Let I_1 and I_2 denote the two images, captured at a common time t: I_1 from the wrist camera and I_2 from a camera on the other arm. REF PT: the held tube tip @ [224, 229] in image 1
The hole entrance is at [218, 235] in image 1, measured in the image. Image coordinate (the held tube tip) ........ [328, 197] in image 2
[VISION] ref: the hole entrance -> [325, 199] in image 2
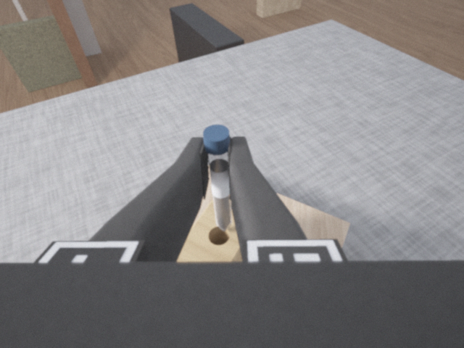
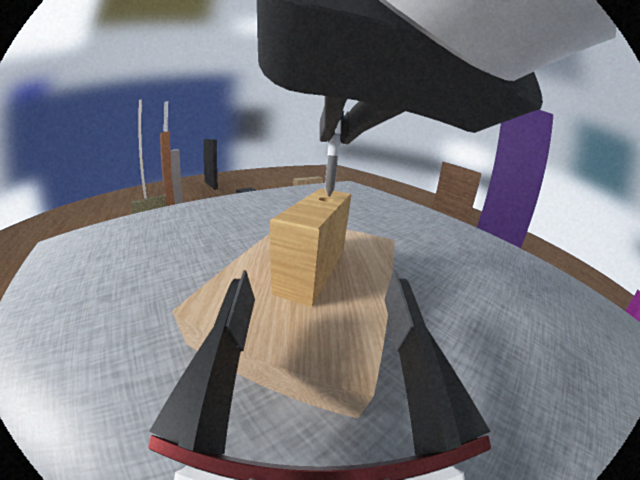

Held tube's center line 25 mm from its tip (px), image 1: [222, 202]
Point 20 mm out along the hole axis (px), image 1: [216, 215]
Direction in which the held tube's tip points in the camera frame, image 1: [0.03, 0.68, 0.73]
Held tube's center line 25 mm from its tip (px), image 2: [332, 166]
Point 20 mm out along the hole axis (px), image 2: [328, 174]
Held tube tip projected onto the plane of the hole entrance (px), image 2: [328, 198]
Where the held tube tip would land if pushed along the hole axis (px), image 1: [224, 230]
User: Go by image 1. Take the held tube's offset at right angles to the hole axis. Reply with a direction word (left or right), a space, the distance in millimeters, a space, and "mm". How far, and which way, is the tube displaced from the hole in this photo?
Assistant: right 3.5 mm
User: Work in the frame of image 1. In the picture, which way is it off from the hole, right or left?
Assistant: right
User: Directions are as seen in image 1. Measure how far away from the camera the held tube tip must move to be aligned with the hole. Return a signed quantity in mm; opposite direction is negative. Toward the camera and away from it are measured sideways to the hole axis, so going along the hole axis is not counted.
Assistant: -2.7
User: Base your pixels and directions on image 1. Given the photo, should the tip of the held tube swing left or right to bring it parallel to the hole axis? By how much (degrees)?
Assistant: 0.1° right
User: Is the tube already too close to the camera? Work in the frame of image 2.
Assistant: No
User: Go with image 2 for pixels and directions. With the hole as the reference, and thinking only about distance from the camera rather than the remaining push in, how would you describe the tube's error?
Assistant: Further from the camera than the target
